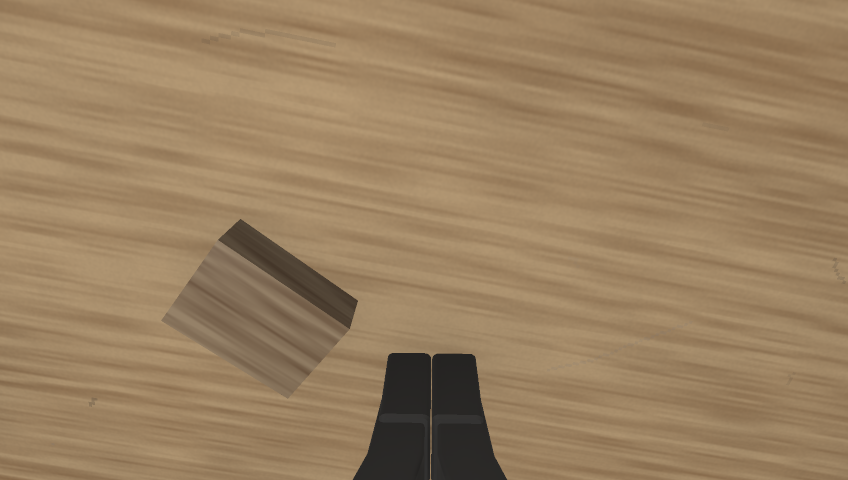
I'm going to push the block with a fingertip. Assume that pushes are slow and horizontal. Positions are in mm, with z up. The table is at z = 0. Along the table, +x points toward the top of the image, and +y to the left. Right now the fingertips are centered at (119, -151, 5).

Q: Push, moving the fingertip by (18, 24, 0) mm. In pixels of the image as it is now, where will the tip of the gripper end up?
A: (314, 311)

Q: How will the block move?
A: It slides, and turns counterclockwise by about 30° (seen from above).

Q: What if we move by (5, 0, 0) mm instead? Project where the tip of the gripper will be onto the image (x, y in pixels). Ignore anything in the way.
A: (431, 365)

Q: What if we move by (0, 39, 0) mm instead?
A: (254, 381)
